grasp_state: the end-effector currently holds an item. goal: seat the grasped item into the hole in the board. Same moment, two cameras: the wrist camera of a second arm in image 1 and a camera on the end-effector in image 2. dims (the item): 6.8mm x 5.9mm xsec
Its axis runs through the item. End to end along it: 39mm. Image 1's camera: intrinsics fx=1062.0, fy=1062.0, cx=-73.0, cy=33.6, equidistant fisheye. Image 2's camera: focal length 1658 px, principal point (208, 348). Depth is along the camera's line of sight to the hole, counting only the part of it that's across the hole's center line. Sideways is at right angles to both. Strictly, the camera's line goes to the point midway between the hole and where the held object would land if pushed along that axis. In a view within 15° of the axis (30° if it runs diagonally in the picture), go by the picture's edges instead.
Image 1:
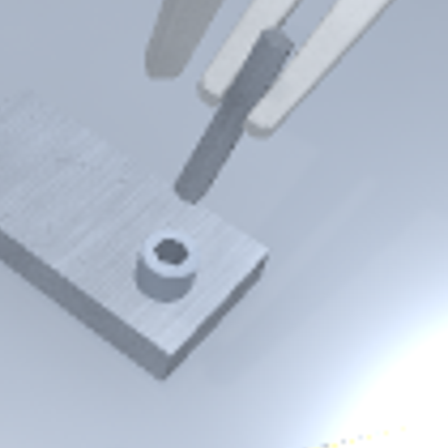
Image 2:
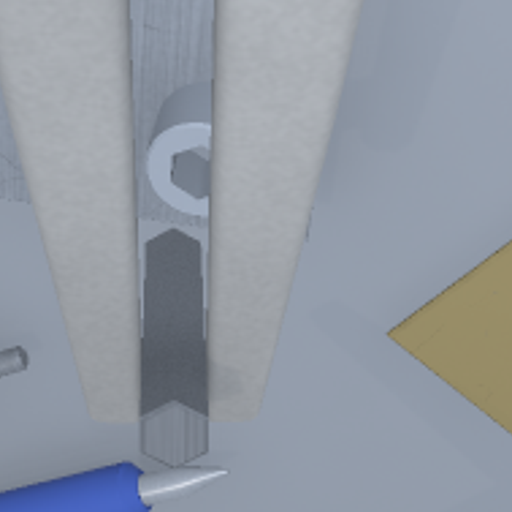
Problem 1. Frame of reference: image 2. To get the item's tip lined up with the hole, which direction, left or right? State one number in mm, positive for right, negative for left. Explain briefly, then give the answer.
Leading end at (173, 255), hole at (199, 172)
Gap along the axis ≈ 17.3 mm
Pushed straight in, it lands at (195, 163)
Its miss has a component of 5.9 px left
Scale that way ≈ 8.75 px/mm
Offset = 5.9 / 8.75 = 0.7 mm
=> +0.7
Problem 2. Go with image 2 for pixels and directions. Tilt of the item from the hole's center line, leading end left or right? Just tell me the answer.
left
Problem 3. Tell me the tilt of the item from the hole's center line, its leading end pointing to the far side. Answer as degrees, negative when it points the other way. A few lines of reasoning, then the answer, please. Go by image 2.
If it were straight, the item would be seen about 38° from end-on
It's seen about 23° from end-on
Its back end leans 38 - 23 = 15° to the near side, so its leading end points to the far side
=> +15
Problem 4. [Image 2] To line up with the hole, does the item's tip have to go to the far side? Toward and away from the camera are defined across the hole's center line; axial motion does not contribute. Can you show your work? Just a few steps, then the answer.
Image 2: leading end at (173, 255), hole at (199, 172)
Image 1: leading end at (187, 193), hole at (171, 251)
Let g be the gap along the axis, d the offset away from image 2's camera, and s the offset to the right in image 2
s ≈ -0.7 mm
In image 2 it looks 9.1 mm out along the axis: 0.58 g + 0.82 d = 9.1
In image 1 it looks 11.8 mm out along the axis: 0.63 g - 0.66 d - 0.41 s = 11.8
Solving: g = 17.2 mm, d = -1.1 mm
=> yes
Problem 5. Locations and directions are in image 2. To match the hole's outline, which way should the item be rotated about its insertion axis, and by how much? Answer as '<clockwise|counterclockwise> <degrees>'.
clockwise 5
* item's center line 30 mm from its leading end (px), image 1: (255, 77)
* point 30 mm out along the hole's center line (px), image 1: (198, 153)
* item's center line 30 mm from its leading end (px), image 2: (173, 386)
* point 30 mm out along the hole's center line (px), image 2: (158, 341)
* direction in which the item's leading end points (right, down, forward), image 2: [-0.02, -0.44, 0.90]
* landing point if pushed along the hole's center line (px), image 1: (172, 247)
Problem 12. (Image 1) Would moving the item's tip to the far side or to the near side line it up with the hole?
near side
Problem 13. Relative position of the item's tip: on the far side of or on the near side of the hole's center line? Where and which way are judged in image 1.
far side
